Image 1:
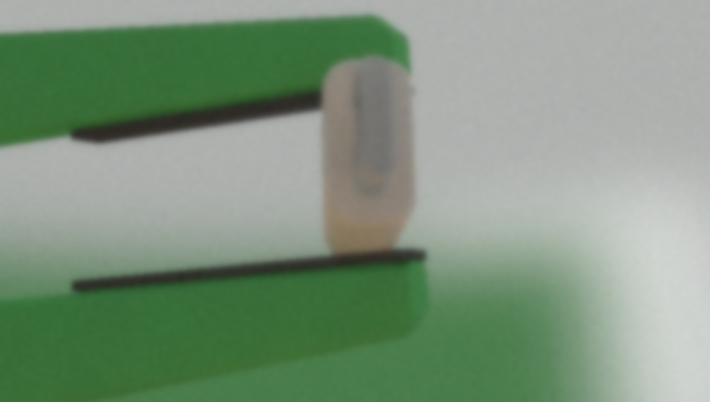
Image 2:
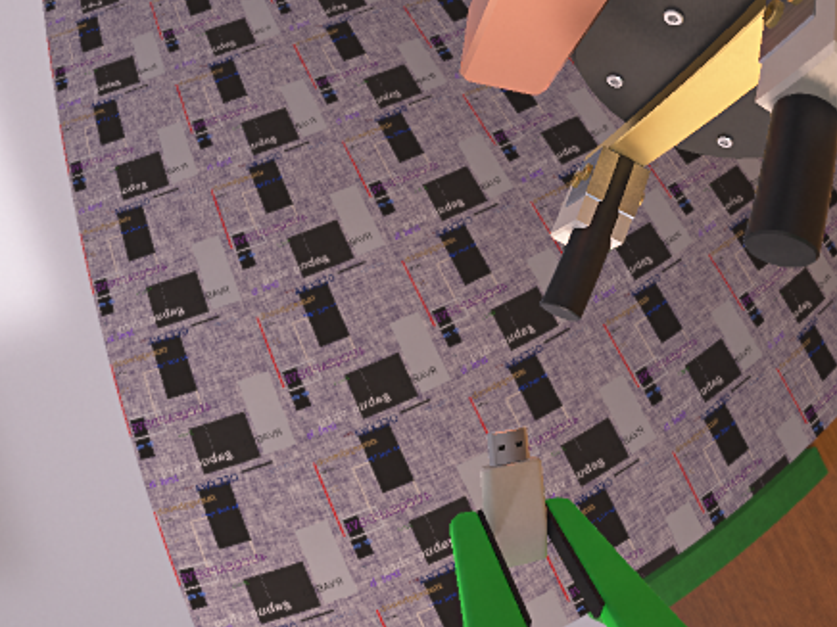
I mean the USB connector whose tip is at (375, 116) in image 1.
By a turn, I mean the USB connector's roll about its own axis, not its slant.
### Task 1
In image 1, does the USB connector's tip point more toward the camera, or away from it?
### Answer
Toward
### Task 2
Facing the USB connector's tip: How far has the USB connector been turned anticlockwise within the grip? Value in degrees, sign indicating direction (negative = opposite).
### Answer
-2
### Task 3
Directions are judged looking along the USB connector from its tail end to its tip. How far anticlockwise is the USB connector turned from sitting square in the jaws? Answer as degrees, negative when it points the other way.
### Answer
2
